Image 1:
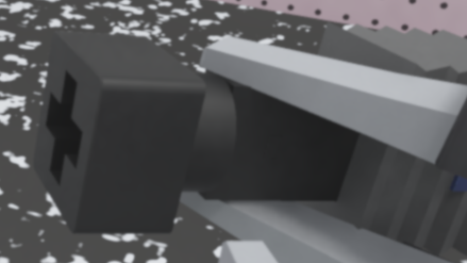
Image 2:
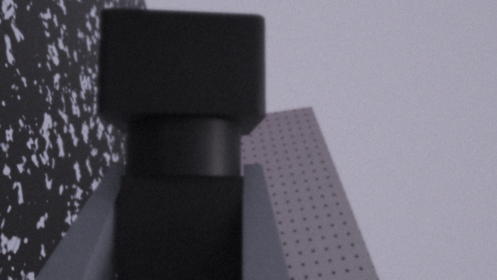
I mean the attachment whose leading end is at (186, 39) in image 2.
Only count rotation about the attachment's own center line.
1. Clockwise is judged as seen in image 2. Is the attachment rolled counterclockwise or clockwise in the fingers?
Clockwise
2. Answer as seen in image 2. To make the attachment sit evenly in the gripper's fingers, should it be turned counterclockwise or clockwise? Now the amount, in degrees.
6 degrees counterclockwise
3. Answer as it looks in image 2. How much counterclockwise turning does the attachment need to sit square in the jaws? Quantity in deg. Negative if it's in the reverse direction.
6
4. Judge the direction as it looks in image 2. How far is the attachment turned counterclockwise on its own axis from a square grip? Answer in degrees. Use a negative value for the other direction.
-6
